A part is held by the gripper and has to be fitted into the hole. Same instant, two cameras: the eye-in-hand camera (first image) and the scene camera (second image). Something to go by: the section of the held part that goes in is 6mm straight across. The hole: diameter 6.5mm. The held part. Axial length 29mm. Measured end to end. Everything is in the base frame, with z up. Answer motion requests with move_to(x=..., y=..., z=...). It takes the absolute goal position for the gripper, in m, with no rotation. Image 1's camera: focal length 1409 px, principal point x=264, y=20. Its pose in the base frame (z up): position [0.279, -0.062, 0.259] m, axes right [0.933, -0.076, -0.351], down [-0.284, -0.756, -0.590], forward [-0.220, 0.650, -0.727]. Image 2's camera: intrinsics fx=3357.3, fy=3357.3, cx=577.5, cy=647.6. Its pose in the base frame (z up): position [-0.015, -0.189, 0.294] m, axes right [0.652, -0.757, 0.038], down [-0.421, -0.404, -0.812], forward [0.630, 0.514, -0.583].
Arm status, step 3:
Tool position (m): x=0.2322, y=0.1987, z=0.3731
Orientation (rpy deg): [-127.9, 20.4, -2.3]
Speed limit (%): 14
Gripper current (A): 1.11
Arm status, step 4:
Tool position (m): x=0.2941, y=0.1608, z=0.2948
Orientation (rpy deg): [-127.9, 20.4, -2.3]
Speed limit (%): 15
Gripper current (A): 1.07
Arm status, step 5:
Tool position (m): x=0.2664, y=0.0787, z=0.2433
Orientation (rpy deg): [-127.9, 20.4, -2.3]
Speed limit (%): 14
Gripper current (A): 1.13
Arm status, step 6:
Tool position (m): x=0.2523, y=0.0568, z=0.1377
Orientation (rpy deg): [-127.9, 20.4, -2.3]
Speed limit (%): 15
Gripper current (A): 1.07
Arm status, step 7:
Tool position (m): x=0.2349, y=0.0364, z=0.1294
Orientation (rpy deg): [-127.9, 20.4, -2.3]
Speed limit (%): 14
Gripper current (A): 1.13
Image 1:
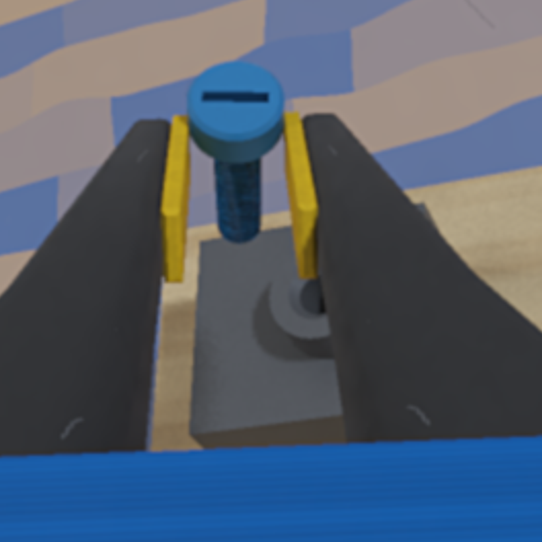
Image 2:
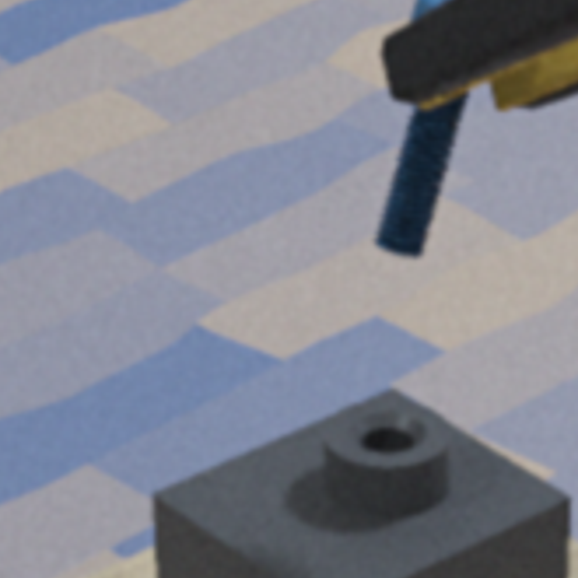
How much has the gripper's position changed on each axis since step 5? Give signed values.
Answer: x=-0.0315, y=-0.0423, z=-0.1139
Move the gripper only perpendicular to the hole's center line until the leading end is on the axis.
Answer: move_to(x=0.2370, y=0.0398, z=0.1294)
